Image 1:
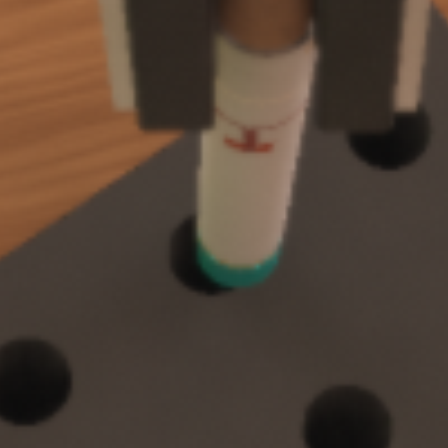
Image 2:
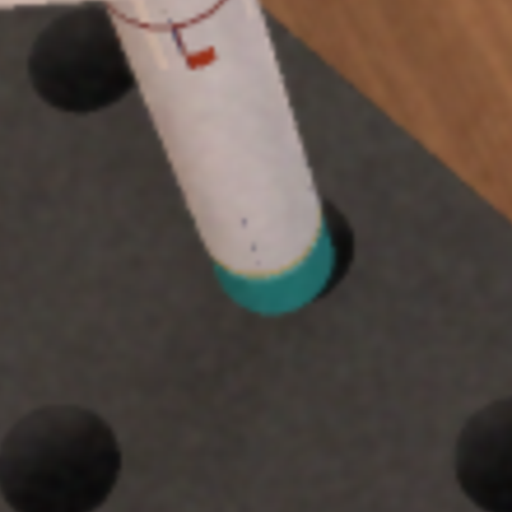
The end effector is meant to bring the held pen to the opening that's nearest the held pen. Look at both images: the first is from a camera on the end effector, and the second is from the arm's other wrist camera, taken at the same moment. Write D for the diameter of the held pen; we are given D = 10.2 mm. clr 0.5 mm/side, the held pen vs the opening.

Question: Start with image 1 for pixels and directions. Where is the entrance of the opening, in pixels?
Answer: (211,252)
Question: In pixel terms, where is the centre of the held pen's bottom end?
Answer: (238,250)
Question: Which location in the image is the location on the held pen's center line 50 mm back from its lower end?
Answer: (255,95)
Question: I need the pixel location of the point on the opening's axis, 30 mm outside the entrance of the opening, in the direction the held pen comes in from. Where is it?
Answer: (209,169)
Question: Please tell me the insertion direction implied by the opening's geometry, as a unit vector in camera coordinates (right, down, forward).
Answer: [-0.03, 0.29, 0.96]
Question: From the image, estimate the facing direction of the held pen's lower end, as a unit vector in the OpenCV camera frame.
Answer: [-0.05, 0.29, 0.96]
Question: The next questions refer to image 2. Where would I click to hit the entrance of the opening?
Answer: (291,248)
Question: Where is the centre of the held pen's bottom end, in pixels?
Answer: (275,263)
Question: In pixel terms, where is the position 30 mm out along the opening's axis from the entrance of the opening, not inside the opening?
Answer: (241,91)
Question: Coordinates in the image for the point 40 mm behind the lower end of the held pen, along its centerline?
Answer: (201,54)
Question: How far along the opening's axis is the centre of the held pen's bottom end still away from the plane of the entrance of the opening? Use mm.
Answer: 4.5 mm
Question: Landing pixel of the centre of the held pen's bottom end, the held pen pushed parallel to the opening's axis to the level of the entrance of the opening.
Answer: (282,284)
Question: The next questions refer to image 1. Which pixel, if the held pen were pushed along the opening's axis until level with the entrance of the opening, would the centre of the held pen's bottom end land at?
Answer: (237,261)
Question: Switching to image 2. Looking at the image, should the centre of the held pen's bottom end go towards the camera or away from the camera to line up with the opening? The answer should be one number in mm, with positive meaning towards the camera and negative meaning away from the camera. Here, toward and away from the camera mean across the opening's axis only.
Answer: -3.1
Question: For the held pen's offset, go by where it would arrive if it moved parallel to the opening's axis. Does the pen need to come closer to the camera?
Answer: No.
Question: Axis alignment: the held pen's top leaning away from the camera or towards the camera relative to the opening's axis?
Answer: Towards
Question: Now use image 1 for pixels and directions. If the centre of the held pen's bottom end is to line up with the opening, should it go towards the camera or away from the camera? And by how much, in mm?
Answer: Away, 1.2 mm
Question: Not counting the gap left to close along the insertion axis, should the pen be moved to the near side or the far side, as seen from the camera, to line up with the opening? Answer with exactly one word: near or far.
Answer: far
